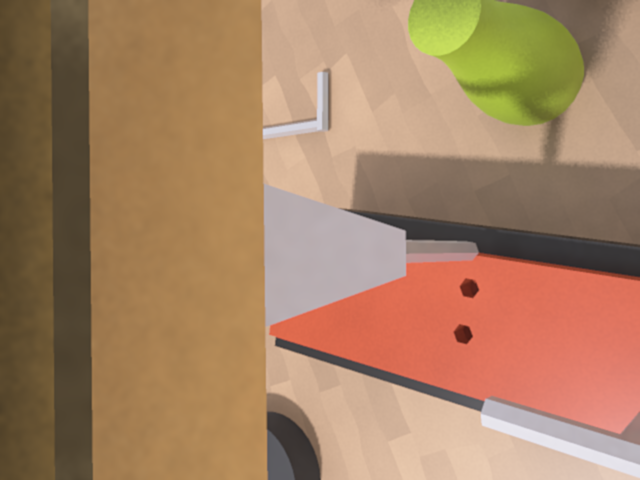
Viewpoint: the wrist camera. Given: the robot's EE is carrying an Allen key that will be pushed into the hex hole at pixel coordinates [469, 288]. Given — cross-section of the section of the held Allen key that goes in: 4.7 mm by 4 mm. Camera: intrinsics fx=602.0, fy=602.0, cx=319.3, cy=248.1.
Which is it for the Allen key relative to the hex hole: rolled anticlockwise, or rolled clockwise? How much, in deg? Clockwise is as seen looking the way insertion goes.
Clockwise, 3°
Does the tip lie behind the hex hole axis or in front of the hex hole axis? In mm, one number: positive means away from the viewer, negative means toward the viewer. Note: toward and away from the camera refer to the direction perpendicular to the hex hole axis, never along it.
-1
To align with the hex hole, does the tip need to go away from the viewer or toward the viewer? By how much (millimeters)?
Away, 1 mm
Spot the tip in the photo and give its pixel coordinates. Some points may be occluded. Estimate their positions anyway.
[469, 250]
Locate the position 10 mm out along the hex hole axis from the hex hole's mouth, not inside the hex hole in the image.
[450, 290]
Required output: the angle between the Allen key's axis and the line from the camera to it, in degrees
23°
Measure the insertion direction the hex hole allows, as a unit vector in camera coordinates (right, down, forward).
[0.61, 0.00, 0.79]
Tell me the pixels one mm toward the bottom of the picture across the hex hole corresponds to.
4.3
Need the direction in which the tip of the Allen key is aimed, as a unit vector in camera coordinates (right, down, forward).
[0.61, 0.00, 0.79]
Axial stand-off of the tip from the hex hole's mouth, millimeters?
1 mm
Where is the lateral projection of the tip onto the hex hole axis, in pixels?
[467, 288]
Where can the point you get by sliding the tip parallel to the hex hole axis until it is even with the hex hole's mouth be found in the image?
[471, 250]
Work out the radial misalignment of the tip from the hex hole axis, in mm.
9 mm
